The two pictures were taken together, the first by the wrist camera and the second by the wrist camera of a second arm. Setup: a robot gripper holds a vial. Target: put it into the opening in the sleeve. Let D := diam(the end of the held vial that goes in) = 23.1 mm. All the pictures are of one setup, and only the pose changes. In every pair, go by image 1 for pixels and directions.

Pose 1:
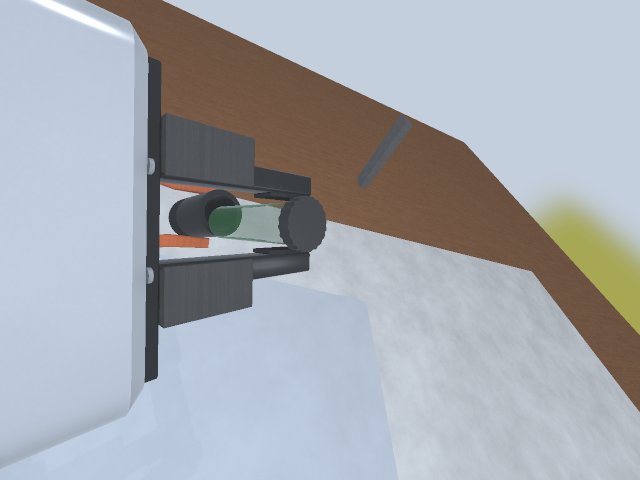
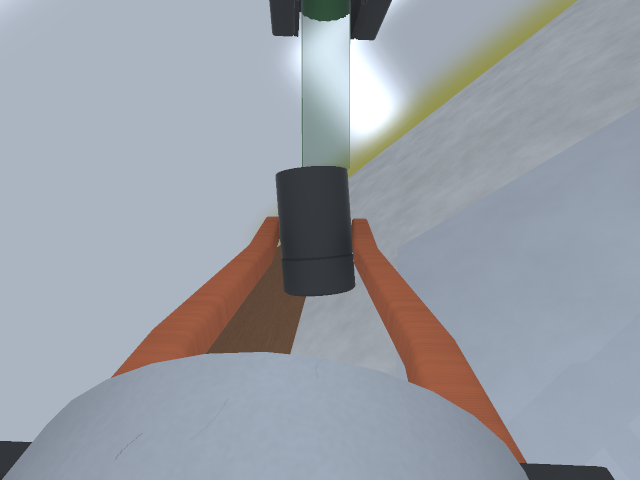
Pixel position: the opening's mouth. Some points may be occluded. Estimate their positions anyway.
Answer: [221, 212]
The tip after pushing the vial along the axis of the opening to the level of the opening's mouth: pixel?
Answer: [222, 222]

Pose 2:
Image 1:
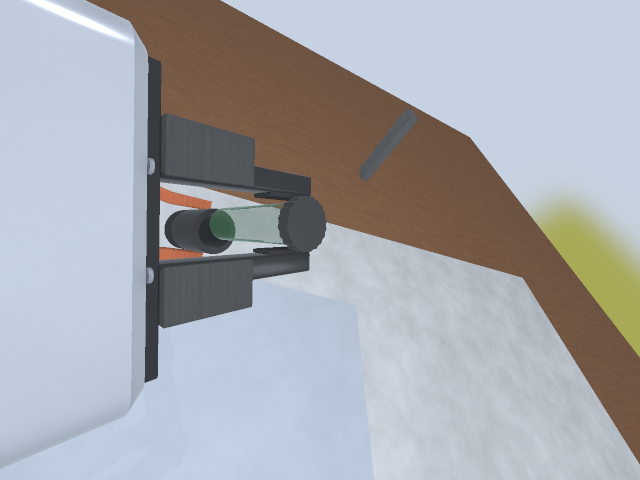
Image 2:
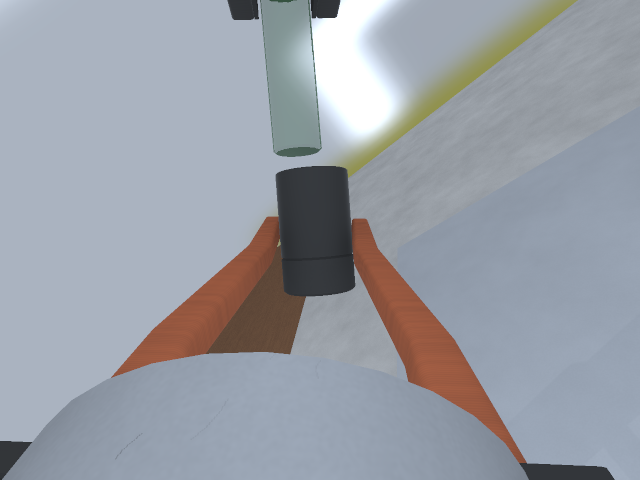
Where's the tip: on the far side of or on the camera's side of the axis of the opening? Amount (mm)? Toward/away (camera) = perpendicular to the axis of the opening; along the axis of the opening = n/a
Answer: 1.1 mm to the far side
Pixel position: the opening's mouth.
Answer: [215, 231]
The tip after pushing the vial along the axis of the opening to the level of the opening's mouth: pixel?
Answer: [217, 223]

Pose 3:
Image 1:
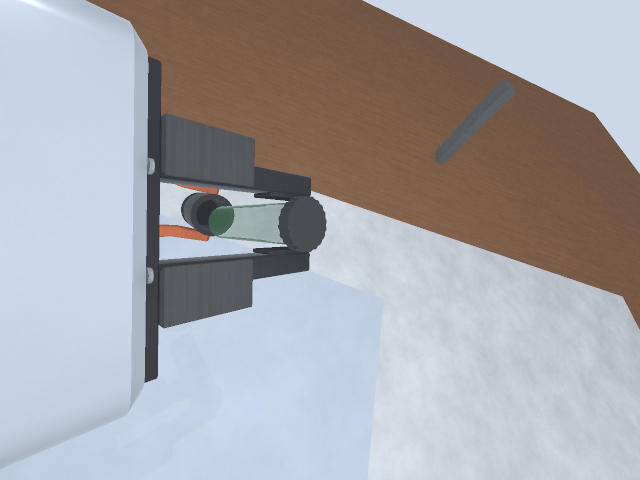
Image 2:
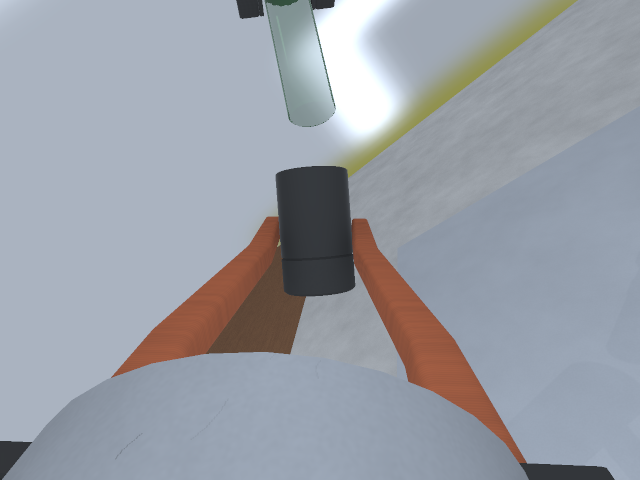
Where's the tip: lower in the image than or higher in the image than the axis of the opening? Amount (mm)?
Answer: 2.6 mm lower
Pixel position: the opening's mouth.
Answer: [213, 215]
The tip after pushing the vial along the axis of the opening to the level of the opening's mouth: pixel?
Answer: [214, 218]
